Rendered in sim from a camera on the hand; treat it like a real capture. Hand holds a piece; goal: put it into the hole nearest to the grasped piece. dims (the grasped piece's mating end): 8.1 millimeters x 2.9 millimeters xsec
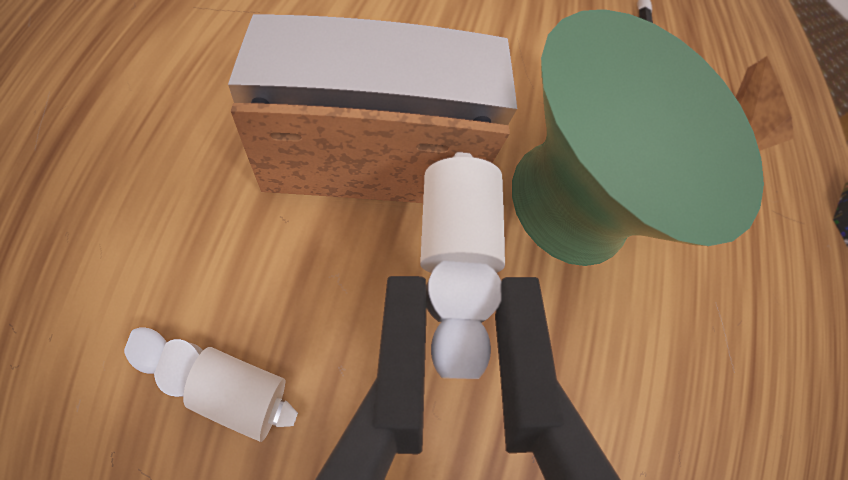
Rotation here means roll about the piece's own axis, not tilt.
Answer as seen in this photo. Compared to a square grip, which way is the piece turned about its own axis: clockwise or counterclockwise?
clockwise

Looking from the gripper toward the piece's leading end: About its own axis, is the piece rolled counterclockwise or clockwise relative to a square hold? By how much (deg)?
8° clockwise

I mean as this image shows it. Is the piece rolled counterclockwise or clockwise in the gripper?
clockwise
